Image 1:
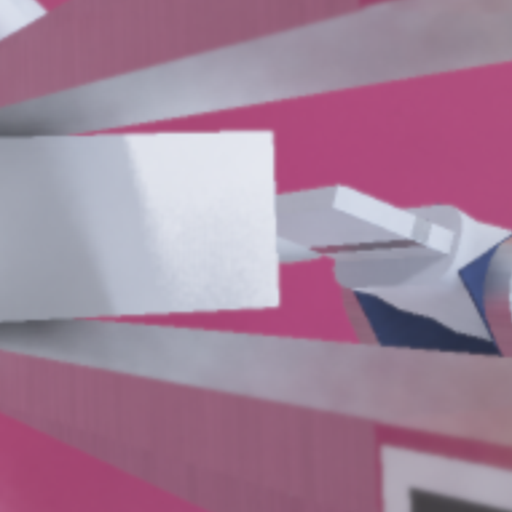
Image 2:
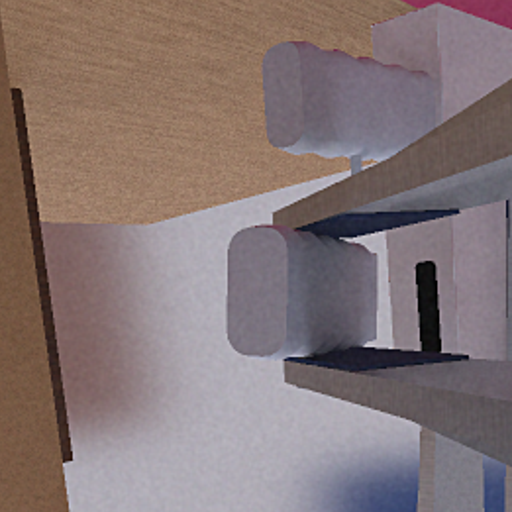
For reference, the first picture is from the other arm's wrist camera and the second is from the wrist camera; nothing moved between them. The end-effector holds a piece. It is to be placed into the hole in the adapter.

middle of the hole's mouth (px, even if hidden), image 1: [184, 236]
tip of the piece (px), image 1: [286, 203]
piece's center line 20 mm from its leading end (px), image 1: [420, 258]
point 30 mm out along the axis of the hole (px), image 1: [414, 226]
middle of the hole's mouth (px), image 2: [428, 308]
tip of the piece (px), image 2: [370, 297]
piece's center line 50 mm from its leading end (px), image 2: [275, 292]
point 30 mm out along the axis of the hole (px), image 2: [338, 317]
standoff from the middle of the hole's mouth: 15.3 mm
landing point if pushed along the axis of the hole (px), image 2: [414, 293]
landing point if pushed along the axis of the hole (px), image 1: [168, 207]
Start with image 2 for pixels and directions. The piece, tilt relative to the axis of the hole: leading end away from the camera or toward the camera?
away
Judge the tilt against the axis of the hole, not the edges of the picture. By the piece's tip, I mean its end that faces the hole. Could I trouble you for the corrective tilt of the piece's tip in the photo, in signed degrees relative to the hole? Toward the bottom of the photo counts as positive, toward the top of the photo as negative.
-1.8°
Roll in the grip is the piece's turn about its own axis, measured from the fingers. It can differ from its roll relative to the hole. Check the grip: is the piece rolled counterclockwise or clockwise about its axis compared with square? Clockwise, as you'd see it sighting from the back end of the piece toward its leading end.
clockwise
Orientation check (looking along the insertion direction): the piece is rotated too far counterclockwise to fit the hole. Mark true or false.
False
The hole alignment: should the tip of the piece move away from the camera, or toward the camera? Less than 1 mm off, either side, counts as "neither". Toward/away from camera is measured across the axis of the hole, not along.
toward
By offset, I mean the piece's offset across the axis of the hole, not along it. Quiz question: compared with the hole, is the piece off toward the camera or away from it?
Away from it
